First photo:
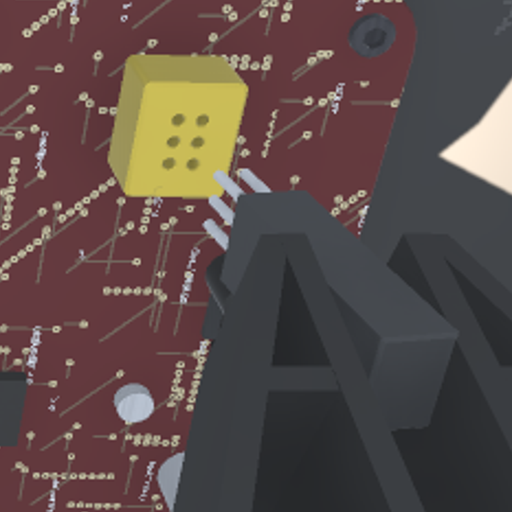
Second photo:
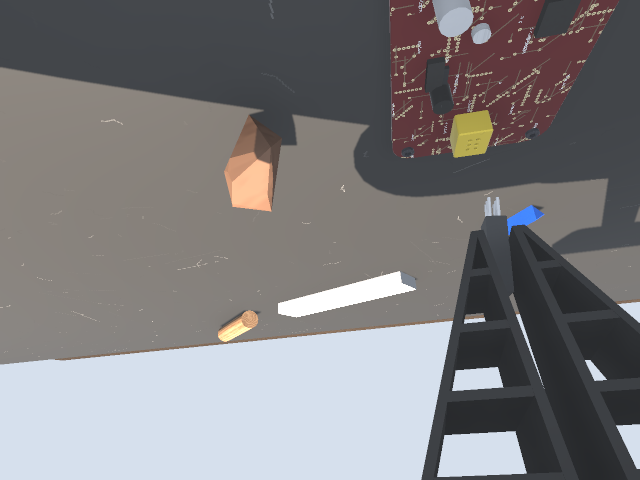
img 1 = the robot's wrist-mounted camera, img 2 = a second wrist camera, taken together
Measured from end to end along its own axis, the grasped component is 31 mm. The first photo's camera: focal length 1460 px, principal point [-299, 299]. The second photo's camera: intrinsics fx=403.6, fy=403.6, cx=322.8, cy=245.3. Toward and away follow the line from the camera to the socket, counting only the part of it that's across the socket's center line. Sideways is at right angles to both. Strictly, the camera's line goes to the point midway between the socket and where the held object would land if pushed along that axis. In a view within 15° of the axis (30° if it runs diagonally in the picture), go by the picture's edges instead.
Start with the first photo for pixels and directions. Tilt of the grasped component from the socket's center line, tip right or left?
Left

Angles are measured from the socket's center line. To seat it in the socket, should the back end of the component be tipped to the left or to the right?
left

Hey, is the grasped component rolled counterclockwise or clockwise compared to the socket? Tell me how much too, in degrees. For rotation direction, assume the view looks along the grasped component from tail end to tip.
Counterclockwise, 1°

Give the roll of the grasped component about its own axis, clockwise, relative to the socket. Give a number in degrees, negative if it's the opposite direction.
-1

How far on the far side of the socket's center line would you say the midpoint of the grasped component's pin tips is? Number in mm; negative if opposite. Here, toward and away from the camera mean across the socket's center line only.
-4.4

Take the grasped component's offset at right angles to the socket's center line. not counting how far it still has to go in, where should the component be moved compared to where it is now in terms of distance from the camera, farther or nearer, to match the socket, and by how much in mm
farther, 4.4 mm
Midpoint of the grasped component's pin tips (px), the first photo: [226, 198]
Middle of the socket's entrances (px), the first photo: [186, 142]
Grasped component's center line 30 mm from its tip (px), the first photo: [401, 378]
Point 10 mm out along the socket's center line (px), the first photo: [214, 186]
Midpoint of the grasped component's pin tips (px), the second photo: [491, 201]
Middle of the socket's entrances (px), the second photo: [472, 144]
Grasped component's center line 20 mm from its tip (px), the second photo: [496, 260]
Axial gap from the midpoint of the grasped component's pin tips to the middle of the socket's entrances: 19.7 mm
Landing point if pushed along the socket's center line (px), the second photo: [478, 149]
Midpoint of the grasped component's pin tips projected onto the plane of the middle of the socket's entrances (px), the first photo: [168, 111]
